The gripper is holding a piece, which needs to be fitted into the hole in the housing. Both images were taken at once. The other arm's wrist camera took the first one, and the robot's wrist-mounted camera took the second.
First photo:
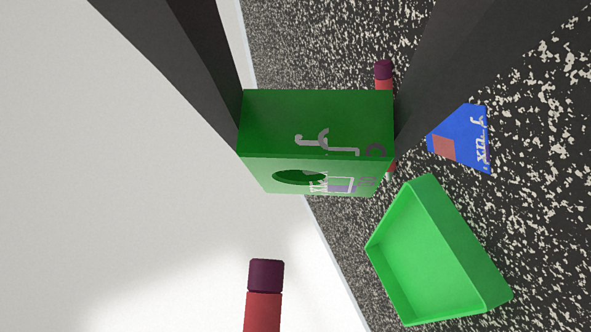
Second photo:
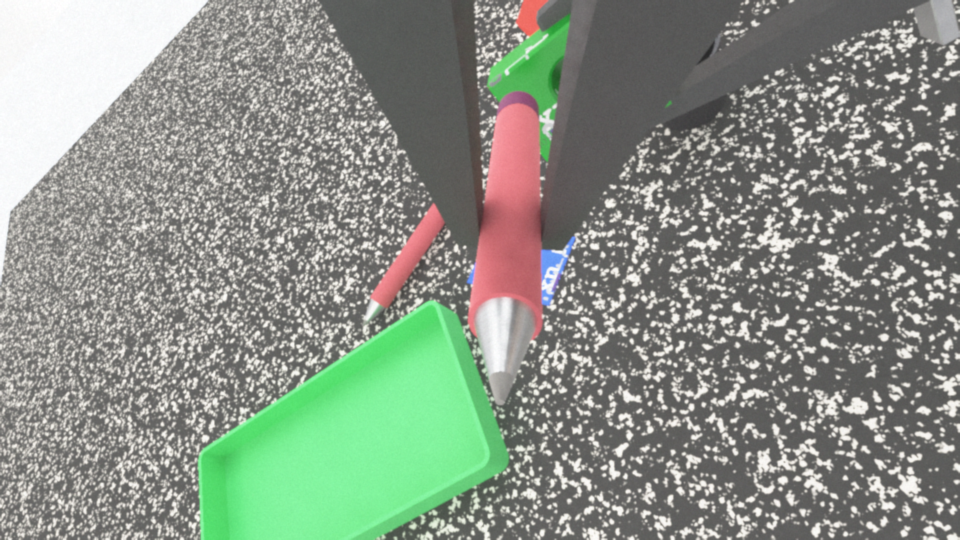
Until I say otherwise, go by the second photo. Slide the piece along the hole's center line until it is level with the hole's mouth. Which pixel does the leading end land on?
(520, 81)

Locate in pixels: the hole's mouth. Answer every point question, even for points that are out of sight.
(576, 80)

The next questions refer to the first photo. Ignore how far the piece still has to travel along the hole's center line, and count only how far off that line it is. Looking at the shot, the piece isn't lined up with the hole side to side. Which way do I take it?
Right

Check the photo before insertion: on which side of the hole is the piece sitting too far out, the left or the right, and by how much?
The left, 10 mm

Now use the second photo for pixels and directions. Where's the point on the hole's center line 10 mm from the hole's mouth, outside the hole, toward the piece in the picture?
(578, 89)

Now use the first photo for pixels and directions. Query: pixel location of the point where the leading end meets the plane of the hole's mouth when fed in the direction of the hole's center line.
(273, 187)

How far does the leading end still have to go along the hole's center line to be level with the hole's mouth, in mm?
29 mm

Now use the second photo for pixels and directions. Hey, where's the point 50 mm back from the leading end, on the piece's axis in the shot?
(513, 182)

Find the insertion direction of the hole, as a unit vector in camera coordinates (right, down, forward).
[0.08, -0.61, 0.79]

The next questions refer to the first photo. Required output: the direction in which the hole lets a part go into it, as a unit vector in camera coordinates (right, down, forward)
[0.06, -0.95, 0.30]

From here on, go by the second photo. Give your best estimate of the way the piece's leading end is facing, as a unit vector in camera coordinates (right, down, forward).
[0.08, -0.61, 0.79]

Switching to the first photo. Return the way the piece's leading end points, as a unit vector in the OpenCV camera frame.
[0.06, -0.95, 0.30]

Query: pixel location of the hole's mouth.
(300, 178)

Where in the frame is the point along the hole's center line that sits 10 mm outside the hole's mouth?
(298, 205)

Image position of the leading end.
(267, 259)

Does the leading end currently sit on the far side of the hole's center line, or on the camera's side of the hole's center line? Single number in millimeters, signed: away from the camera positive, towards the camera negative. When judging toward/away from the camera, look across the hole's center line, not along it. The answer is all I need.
18

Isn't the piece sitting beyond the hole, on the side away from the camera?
Yes

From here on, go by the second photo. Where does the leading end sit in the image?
(518, 110)

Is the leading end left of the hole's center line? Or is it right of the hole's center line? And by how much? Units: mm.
Left, 21 mm

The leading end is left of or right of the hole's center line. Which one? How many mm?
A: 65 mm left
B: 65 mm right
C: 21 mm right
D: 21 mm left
D
